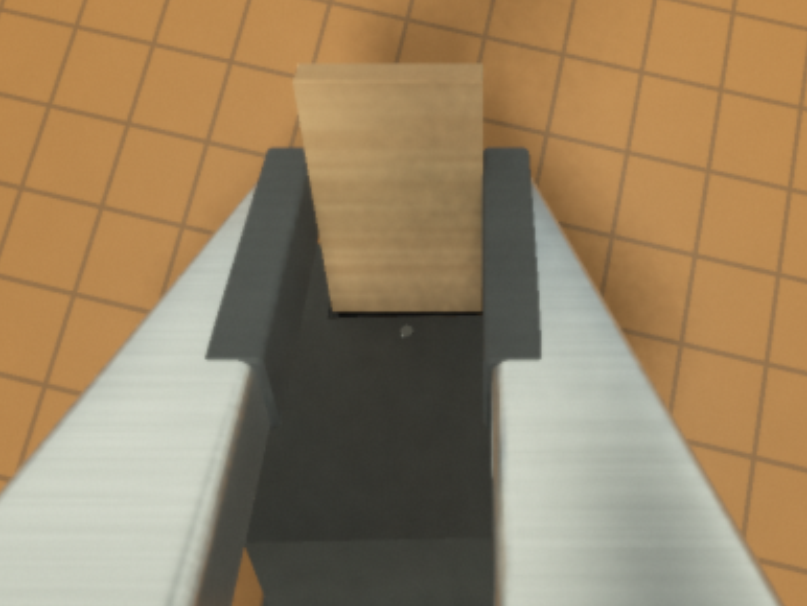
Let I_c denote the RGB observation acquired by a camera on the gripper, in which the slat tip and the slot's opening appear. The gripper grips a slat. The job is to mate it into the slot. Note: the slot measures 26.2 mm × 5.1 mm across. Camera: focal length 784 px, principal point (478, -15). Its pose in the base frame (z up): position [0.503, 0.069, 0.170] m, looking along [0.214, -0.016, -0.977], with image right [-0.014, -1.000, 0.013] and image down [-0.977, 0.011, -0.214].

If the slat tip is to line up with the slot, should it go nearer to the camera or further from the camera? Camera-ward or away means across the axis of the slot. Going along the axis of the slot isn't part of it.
further
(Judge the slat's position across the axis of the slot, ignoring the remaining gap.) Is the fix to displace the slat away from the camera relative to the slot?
Yes
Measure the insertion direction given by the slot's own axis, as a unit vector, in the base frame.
[-0.69, 0.00, -0.72]
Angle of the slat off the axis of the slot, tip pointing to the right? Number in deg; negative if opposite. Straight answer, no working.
0
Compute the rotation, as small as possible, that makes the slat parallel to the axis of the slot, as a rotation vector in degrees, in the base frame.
[0, 0, 0]
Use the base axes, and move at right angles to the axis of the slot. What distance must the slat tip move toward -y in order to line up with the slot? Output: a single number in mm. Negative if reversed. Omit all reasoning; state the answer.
-0.1
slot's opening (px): (408, 301)
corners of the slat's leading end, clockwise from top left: (336, 292), (481, 292), (481, 312), (332, 312)
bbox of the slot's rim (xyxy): [329, 286, 485, 316]
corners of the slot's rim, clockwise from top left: (333, 289), (484, 286), (485, 313), (329, 316)
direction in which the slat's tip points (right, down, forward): [0.00, 0.83, 0.56]
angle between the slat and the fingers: 90 degrees
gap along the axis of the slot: 2.2 mm
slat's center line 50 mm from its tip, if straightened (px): (389, 74)
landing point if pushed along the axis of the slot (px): (408, 310)
